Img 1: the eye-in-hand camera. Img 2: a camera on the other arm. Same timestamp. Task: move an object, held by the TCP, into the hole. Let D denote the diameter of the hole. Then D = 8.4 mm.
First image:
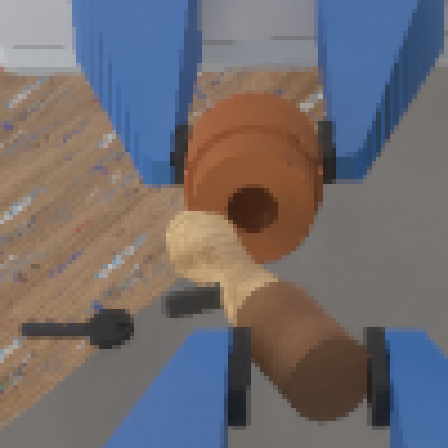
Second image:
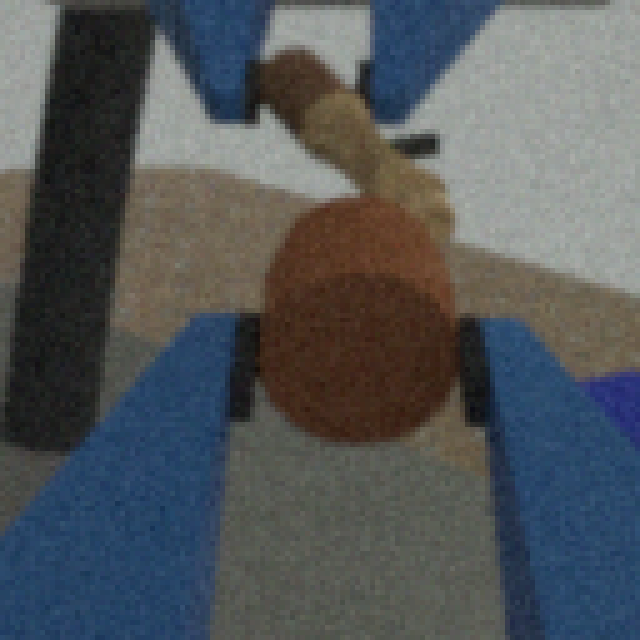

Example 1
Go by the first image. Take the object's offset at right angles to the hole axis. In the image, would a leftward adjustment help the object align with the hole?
No
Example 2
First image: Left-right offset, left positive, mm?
10.2 mm
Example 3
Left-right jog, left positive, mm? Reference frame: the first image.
-10.2 mm
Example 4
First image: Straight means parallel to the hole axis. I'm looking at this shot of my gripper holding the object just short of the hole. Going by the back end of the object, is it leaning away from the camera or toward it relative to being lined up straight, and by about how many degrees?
Toward the camera, 5°
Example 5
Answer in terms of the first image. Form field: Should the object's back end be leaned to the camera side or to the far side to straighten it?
The back end should be leaned 5° to the far side.
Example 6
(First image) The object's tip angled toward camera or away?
away
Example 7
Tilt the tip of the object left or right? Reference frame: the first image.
Right
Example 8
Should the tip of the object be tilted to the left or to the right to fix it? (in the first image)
The tip should be tilted to the right.
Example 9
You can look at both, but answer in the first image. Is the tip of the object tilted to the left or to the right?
The tip is tilted to the left.
